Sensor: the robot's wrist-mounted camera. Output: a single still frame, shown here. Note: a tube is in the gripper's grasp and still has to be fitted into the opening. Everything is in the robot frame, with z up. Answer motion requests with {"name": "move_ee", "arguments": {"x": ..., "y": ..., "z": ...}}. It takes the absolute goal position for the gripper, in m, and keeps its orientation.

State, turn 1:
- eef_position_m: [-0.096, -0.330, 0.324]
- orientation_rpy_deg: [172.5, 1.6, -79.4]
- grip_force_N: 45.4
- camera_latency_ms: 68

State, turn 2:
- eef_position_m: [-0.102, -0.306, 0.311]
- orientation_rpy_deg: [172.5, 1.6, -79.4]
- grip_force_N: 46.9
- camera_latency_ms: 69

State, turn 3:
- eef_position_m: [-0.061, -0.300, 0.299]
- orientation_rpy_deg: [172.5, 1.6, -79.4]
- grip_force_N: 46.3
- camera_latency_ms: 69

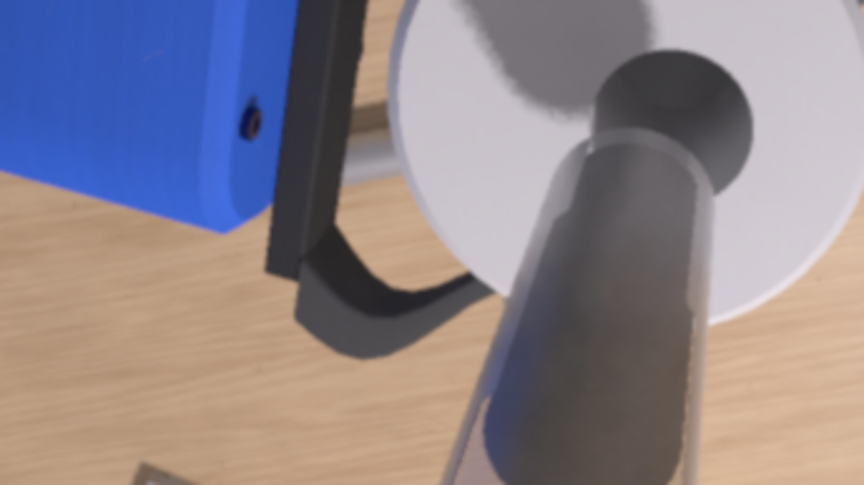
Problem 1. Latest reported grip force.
46.3 N
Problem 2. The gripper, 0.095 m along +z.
{"name": "move_ee", "arguments": {"x": -0.061, "y": -0.300, "z": 0.394}}
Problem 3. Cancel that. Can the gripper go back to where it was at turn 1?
{"name": "move_ee", "arguments": {"x": -0.096, "y": -0.330, "z": 0.324}}
